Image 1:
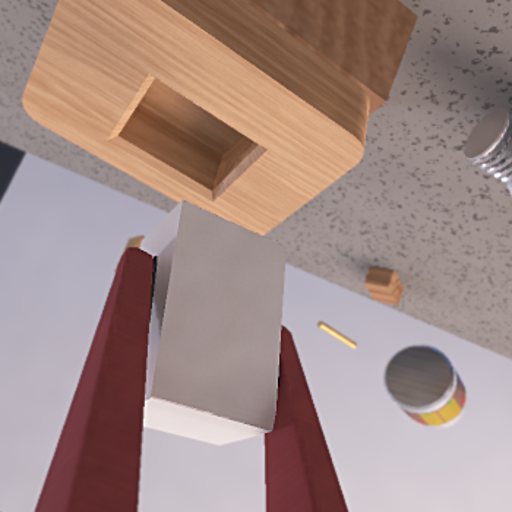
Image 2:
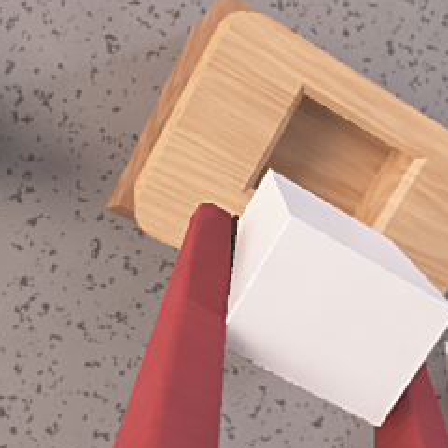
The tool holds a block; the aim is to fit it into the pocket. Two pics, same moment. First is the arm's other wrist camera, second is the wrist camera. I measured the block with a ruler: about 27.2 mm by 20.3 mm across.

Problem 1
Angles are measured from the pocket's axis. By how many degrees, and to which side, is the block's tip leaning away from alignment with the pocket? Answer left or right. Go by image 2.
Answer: 6.3 degrees, right
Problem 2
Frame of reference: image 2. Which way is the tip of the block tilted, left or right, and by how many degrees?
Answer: Right, 6.3 degrees
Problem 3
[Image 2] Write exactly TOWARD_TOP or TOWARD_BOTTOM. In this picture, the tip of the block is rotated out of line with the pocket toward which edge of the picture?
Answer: TOWARD_BOTTOM
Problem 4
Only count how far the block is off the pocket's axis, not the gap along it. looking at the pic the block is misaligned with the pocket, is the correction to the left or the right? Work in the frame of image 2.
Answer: to the right
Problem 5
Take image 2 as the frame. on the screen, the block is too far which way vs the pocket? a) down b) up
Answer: a
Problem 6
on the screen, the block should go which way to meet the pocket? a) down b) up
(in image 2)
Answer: b
